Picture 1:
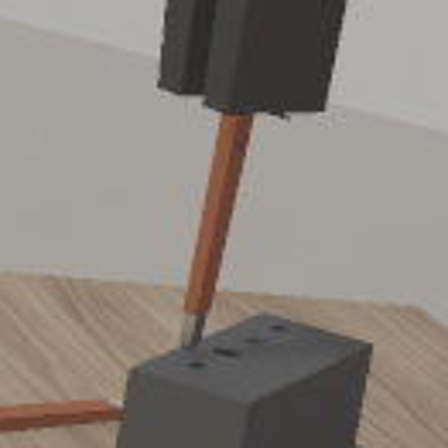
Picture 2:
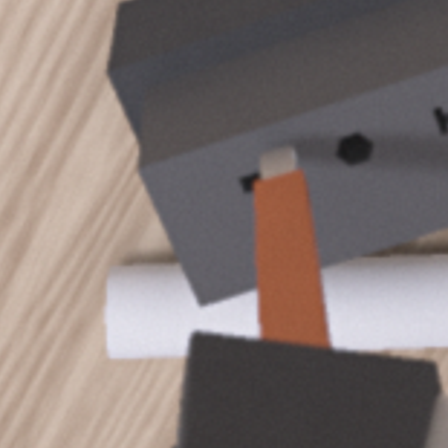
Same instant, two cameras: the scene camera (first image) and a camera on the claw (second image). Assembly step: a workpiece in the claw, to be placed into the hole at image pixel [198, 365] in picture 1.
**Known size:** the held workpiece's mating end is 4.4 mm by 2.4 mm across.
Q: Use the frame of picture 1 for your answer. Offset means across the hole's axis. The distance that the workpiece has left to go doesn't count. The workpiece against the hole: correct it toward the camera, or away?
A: toward the camera
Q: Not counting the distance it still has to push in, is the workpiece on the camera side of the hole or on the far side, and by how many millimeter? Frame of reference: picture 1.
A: On the far side, 5 mm.
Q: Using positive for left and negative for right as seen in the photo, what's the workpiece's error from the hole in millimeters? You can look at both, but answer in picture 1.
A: +2 mm
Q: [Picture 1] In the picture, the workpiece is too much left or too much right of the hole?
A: Too much left
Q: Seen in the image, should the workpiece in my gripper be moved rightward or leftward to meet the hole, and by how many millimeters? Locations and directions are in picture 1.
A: Rightward, 2 mm
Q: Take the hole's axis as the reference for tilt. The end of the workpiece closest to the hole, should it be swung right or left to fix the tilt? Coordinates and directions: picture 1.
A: It should be swung right.
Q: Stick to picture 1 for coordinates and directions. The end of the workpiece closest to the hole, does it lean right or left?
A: It leans left.
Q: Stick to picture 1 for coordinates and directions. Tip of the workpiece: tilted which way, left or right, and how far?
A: 1.5° to the left
